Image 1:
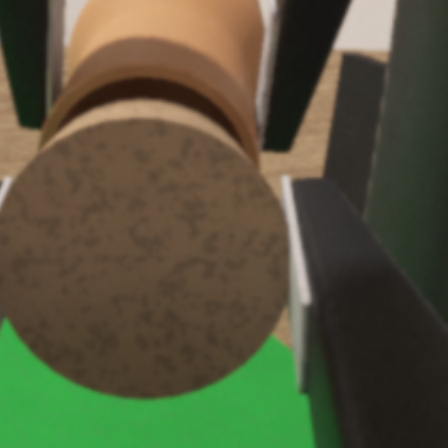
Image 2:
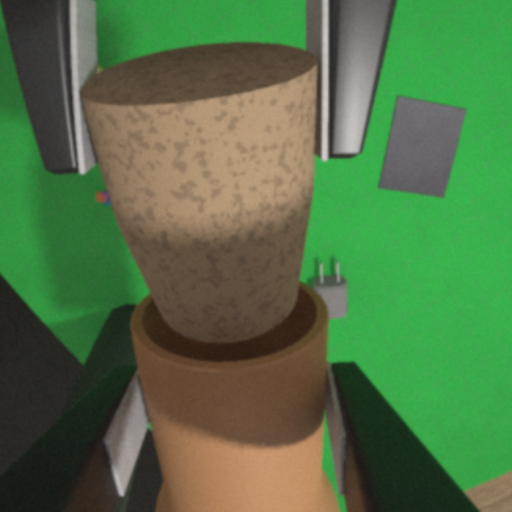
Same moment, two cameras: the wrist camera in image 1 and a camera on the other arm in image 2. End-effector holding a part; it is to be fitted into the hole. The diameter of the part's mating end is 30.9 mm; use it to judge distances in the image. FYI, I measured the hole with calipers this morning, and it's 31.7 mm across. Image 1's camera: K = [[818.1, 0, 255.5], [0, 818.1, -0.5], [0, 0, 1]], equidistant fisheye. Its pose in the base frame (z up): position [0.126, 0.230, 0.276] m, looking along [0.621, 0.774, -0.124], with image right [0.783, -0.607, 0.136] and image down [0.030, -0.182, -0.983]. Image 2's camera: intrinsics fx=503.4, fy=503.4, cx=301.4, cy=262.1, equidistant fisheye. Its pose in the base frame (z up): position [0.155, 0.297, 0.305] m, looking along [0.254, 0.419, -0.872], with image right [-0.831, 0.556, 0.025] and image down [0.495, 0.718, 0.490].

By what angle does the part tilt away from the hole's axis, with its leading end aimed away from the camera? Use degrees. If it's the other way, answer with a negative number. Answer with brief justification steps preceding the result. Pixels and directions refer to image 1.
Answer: If it were straight, the part would be seen about 25° from end-on
It's seen about 14° from end-on
Its back end leans 25 - 14 = 11° closer to the camera, so its leading end points farther from the camera
So: 11
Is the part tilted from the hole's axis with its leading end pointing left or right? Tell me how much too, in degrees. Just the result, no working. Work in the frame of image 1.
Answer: left, 2°
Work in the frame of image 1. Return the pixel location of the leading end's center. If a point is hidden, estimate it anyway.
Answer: (145, 179)
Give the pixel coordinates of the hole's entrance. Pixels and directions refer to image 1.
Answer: (147, 171)
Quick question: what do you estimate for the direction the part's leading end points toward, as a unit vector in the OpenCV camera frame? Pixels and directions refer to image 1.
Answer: [-0.12, -0.02, 0.99]
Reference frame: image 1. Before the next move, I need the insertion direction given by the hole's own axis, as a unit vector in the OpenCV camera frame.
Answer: [-0.05, -0.21, 0.98]
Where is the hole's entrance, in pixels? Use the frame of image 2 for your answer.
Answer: (229, 310)
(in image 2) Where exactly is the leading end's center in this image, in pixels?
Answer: (228, 293)
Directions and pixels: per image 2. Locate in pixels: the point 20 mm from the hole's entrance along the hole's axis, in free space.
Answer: (223, 203)
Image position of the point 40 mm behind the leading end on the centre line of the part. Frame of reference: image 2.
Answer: (197, 66)
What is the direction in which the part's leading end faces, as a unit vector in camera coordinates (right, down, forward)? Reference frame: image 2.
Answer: [0.03, 0.81, 0.59]
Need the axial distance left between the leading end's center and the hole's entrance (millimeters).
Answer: 3.5 mm
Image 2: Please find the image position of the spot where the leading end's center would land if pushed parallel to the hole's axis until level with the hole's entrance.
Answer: (229, 310)
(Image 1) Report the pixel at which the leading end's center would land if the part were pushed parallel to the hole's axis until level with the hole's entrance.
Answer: (147, 170)
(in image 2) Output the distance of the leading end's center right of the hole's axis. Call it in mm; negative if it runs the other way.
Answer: 0.0
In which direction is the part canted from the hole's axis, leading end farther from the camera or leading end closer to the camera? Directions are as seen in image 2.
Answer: farther
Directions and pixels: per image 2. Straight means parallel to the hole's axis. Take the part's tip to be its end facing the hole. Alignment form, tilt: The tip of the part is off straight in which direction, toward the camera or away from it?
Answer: The tip is off straight by 11° away from the camera.
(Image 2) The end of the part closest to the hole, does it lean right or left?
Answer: It leans right.
